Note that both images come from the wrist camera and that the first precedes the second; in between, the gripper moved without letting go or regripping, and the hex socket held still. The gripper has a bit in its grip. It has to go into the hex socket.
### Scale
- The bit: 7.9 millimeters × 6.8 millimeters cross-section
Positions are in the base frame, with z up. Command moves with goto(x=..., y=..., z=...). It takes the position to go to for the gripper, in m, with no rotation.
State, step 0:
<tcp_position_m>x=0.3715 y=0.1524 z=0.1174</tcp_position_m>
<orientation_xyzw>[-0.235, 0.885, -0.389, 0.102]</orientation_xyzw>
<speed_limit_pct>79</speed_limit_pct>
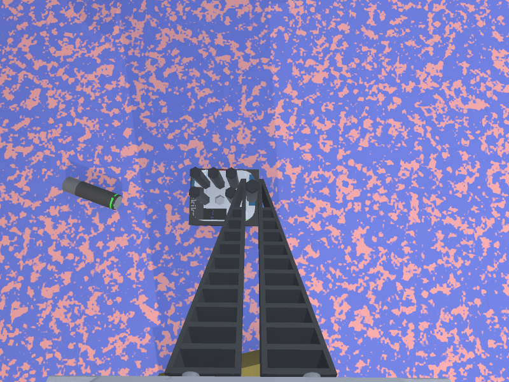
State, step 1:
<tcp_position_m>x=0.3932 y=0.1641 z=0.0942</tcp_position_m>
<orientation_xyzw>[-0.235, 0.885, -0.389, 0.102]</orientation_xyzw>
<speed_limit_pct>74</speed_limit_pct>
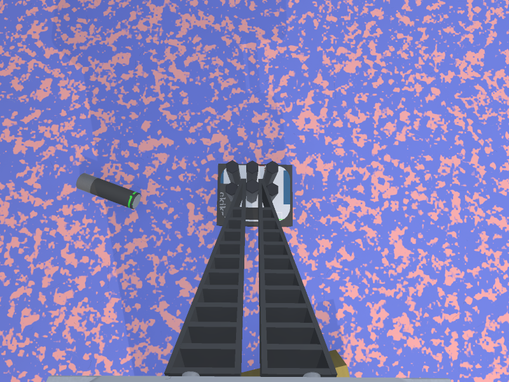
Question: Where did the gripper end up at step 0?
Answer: x=0.3715 y=0.1524 z=0.1174

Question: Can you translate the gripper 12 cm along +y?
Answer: goto(x=0.3932, y=0.2841, z=0.0942)

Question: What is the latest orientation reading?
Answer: [-0.235, 0.885, -0.389, 0.102]
